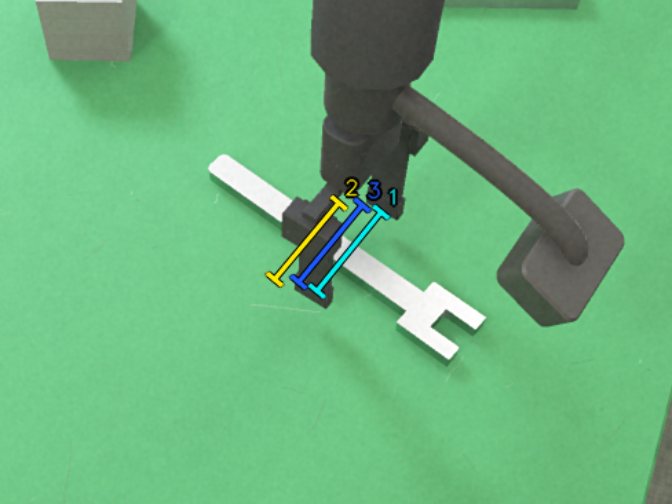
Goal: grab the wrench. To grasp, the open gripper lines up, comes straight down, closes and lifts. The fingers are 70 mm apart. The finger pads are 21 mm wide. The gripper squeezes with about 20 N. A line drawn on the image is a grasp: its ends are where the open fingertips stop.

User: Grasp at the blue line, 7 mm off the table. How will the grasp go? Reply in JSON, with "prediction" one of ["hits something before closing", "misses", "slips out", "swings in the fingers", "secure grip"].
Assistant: {"prediction": "secure grip"}
